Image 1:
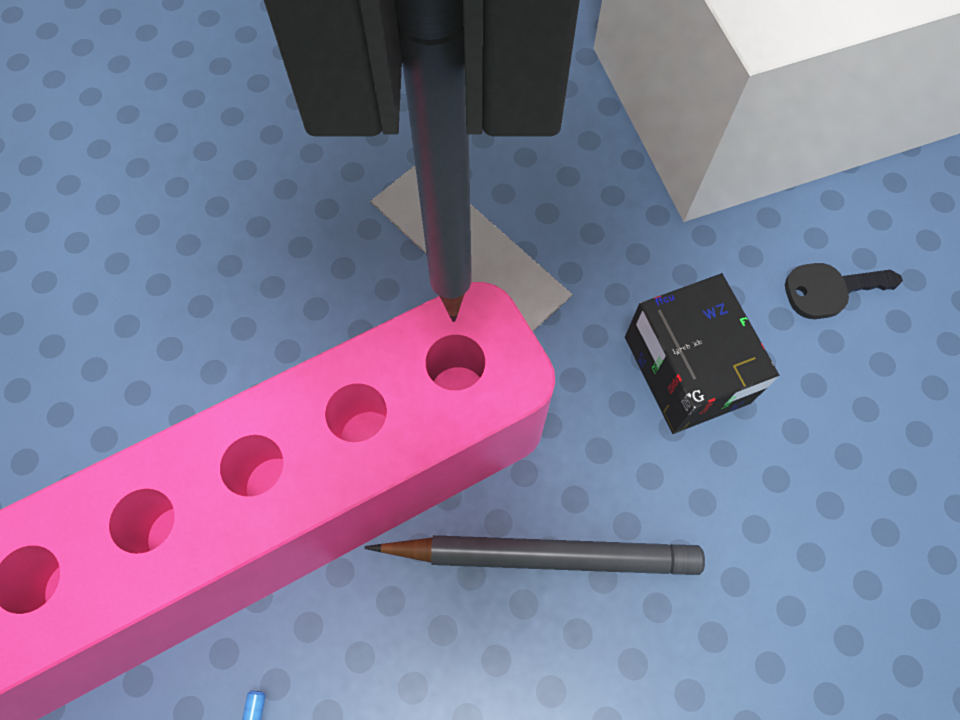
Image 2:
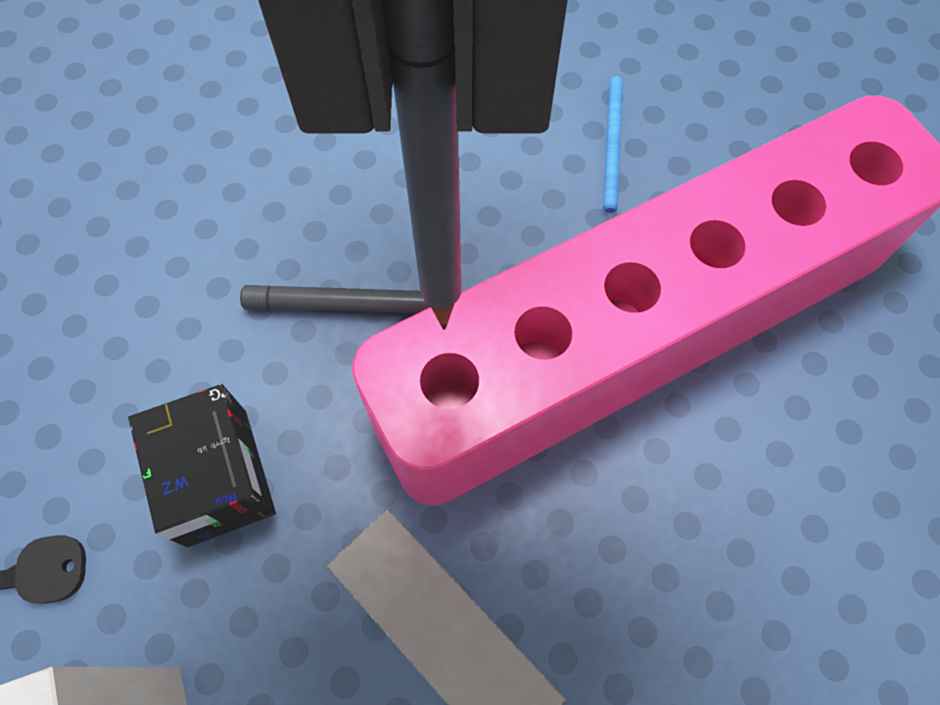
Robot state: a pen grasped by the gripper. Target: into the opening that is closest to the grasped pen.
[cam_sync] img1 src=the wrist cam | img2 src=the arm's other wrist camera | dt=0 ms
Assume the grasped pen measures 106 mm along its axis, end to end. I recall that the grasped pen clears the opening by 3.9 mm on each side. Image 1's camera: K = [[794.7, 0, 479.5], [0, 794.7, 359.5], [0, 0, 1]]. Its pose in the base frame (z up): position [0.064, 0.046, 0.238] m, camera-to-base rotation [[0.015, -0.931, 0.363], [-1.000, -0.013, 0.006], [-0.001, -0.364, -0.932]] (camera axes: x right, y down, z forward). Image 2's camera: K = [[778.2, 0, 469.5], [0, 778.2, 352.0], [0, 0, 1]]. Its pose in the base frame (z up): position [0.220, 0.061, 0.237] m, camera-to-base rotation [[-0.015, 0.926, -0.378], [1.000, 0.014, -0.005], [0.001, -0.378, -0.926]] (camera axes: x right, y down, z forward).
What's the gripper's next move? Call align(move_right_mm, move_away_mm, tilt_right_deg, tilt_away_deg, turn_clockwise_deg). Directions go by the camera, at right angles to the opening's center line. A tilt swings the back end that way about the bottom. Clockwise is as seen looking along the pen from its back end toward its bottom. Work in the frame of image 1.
align(-0.4, 1.8, 0, 0, 0)
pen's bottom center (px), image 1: (453, 320)
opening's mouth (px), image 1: (455, 362)
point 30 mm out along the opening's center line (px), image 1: (451, 318)
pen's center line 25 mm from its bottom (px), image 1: (450, 271)
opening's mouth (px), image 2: (449, 380)
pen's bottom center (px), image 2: (444, 328)
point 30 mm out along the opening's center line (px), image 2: (446, 338)
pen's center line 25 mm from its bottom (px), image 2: (440, 281)
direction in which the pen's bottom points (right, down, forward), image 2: [0.00, 0.37, 0.93]
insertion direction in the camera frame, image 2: [0.00, 0.38, 0.93]
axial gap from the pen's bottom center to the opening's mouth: 32 mm
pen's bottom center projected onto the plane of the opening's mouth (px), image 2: (447, 374)
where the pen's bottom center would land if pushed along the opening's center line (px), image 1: (457, 367)
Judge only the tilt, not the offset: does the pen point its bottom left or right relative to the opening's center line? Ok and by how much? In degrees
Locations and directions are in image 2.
0°
